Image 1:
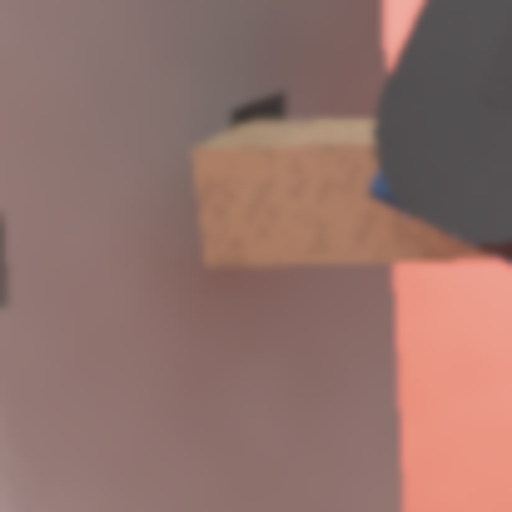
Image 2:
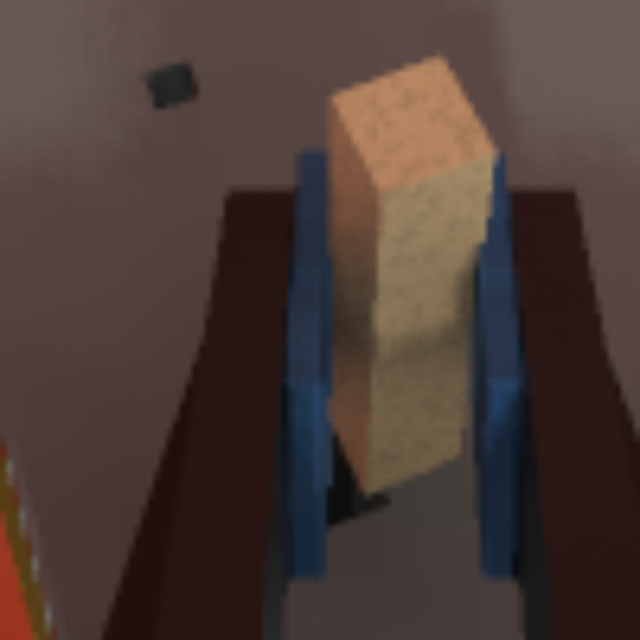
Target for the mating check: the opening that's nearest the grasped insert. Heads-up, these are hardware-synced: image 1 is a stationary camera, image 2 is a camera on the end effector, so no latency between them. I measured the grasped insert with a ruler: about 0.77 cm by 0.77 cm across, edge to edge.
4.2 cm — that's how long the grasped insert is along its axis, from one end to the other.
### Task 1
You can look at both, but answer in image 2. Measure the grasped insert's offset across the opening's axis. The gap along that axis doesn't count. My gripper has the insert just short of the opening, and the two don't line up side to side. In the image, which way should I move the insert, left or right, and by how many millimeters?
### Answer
Left, 5.4 mm

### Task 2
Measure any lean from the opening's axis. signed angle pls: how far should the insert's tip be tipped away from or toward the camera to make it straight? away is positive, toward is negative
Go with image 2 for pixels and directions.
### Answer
-2.1°

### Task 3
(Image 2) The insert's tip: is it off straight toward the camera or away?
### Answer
Away, by 2.1°.

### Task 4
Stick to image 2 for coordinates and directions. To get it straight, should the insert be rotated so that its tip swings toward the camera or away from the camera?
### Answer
Toward the camera

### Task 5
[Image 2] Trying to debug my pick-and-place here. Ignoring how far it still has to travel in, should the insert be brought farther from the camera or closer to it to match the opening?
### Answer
Closer

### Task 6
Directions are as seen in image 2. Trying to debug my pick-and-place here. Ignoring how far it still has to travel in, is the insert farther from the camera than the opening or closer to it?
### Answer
Farther

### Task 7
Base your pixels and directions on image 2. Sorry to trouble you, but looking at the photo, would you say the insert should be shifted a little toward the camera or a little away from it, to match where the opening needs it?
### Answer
toward

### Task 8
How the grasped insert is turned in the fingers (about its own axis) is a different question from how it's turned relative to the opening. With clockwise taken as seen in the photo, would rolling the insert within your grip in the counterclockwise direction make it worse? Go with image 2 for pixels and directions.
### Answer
Yes

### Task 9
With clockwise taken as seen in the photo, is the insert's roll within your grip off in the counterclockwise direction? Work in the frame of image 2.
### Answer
Yes

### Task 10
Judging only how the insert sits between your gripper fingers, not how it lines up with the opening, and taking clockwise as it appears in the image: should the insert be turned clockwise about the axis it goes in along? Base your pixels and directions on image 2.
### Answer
Yes
